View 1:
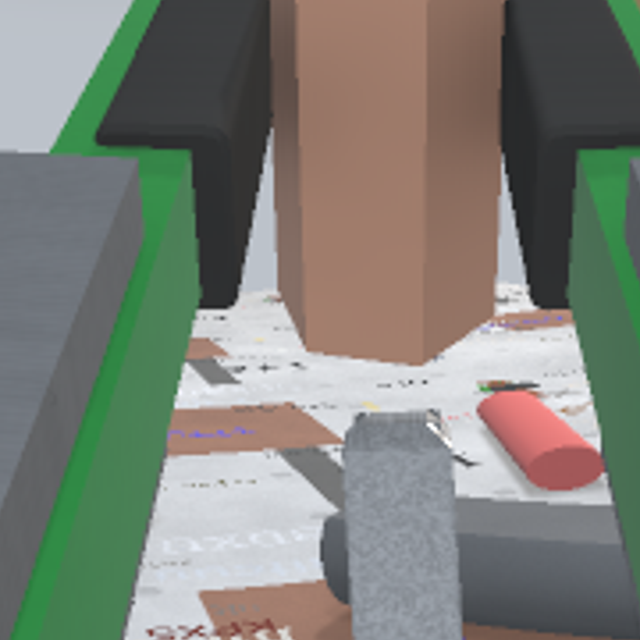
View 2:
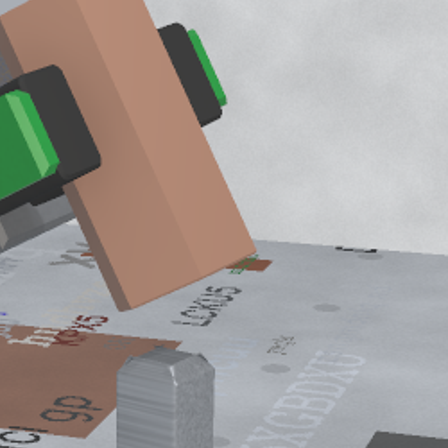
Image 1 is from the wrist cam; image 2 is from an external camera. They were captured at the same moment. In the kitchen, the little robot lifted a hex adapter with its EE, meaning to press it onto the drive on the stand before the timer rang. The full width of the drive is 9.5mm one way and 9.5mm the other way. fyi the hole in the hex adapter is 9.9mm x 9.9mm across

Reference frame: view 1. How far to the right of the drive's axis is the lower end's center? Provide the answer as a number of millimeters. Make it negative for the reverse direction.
-0.5
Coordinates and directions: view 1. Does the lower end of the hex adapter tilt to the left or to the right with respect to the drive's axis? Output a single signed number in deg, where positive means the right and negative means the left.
-3
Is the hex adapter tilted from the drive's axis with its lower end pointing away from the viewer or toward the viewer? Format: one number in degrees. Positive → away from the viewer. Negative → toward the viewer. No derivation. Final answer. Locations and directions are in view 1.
28
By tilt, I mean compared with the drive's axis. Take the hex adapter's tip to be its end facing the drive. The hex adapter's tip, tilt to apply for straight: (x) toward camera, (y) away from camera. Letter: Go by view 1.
x
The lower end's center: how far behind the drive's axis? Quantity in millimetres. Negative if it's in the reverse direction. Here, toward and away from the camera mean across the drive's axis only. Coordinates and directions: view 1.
2.7
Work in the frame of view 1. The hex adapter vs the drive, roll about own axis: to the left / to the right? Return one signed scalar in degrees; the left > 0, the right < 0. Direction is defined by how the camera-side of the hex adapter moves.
-18
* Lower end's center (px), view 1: (384, 307)
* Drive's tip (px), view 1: (395, 417)
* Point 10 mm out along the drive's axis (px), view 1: (390, 310)
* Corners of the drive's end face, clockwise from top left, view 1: (353, 411), (438, 407), (440, 423), (350, 428)
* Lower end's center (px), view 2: (187, 283)
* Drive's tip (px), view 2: (166, 355)
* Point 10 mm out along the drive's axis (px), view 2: (167, 281)
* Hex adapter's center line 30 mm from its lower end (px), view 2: (90, 69)
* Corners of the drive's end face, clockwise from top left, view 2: (124, 357), (158, 343), (207, 353), (174, 368)
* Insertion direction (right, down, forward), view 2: [0.03, 0.95, 0.30]
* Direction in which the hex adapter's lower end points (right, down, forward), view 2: [0.41, 0.91, 0.00]
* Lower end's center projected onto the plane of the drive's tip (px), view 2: (185, 358)
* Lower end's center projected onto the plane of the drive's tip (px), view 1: (390, 412)
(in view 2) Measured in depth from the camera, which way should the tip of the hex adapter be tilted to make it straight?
Away from the camera
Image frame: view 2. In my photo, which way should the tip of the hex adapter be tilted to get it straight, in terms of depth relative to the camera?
Away from the camera
